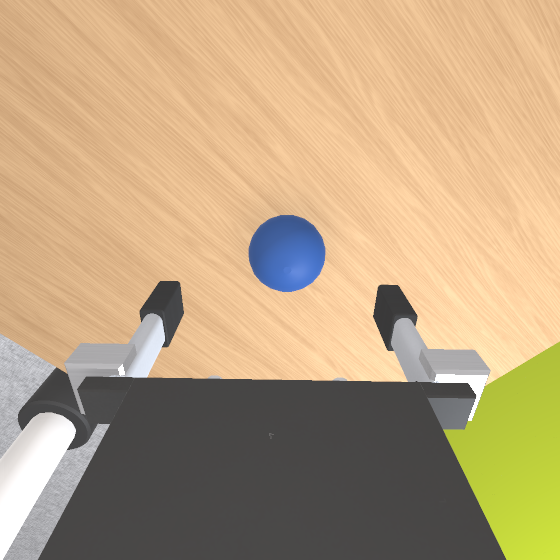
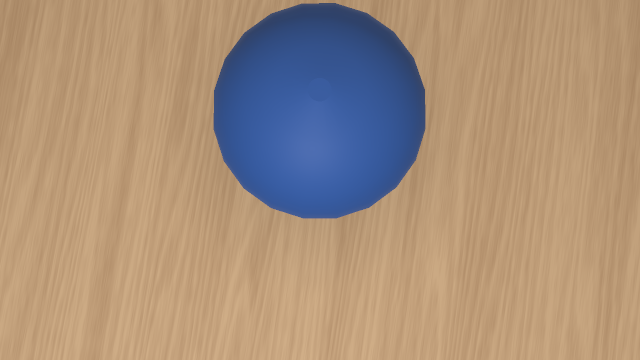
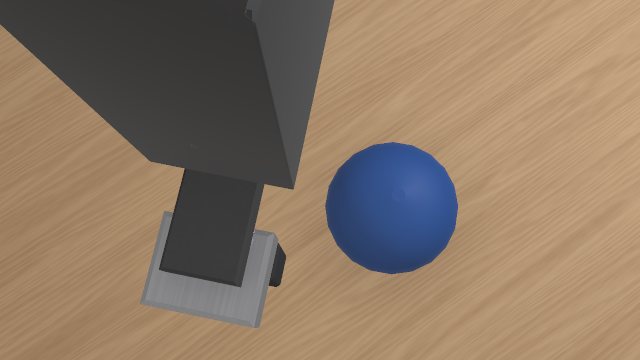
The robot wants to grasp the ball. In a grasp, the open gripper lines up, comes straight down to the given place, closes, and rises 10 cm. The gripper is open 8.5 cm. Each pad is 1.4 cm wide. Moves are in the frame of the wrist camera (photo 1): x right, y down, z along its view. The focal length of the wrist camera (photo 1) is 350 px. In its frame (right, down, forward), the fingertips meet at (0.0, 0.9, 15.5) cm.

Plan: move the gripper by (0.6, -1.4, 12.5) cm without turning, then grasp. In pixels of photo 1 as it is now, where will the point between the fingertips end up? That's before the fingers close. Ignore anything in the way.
(287, 273)

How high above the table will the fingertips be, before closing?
7.6 cm

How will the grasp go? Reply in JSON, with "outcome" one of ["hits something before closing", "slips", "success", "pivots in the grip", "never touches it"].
{"outcome": "never touches it"}

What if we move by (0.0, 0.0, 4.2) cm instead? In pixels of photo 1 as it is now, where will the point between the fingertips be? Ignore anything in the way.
(278, 295)

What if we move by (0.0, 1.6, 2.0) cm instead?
(279, 330)

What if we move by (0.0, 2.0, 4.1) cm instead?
(279, 331)

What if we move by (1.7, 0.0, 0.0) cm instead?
(317, 299)
